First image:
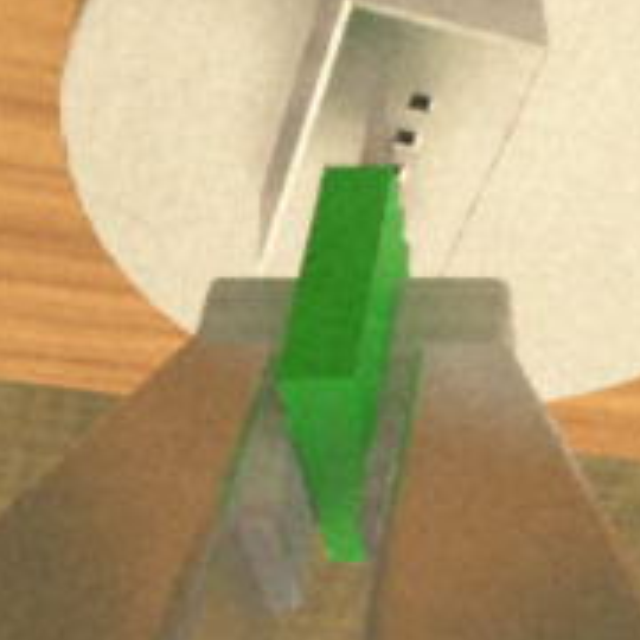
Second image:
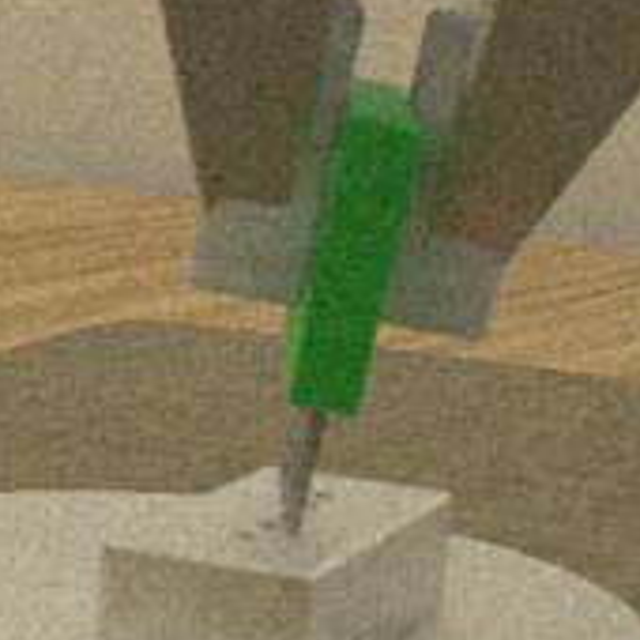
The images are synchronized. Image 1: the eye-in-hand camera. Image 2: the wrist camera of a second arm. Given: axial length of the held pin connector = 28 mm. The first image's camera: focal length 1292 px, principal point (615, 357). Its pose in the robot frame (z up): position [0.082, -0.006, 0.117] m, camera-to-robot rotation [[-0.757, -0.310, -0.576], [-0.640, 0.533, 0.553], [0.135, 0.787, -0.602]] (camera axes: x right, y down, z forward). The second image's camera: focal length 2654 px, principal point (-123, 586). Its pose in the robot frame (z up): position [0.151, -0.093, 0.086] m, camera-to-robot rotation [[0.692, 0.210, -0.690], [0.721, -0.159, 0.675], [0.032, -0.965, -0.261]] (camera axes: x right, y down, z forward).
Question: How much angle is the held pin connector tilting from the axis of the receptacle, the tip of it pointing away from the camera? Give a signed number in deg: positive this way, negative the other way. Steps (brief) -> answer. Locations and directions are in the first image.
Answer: If it were straight, the held pin connector would be seen about 44° from end-on
It's seen about 41° from end-on
Its back end leans 44 - 41 = 3° towards the camera, so its tip points away from the camera
Answer: 3
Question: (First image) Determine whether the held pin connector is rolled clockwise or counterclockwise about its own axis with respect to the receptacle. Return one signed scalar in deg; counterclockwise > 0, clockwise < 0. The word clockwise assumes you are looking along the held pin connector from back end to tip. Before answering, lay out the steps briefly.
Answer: Across its tip, its midline runs from (386, 179) to (400, 179)
Matched to the receptacle, that would run from (386, 177) to (399, 181)
So it's rolled about 23° counterclockwise
Answer: 23
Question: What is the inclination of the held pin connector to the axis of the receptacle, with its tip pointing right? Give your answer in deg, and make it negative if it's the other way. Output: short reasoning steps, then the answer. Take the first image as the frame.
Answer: Tip at (393, 179)
20 mm back along its center line: (357, 380)
If it were straight, that would be at (402, 392)
The difference has a component of 44.5 px left
At about 15.49 px/mm, that's 44.5 / 15.49 = 2.9 mm
Its back end leans asin(2.9 / 20) = 8° that way, so its tip points right
Answer: 8
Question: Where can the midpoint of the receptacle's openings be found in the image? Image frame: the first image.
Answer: (393, 172)
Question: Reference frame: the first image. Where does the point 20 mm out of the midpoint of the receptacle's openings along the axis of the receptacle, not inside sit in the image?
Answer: (403, 383)
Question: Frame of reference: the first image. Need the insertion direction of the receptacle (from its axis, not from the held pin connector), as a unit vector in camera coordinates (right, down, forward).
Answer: [-0.14, -0.79, 0.60]
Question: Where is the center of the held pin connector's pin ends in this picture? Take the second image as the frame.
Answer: (287, 503)
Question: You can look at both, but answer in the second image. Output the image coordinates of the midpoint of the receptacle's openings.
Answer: (286, 514)
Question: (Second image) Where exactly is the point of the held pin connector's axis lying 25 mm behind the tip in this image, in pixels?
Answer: (368, 146)
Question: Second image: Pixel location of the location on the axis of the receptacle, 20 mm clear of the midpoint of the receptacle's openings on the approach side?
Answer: (307, 223)
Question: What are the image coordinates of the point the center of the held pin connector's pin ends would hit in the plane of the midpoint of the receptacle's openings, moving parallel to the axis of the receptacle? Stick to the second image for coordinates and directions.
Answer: (286, 514)
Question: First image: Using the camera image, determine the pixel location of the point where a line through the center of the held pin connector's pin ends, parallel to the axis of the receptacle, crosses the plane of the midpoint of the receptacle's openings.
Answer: (392, 172)
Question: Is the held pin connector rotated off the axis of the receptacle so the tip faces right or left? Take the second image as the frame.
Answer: Left
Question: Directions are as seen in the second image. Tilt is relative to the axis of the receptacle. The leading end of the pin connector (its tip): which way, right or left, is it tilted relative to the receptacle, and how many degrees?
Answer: Left, 8°
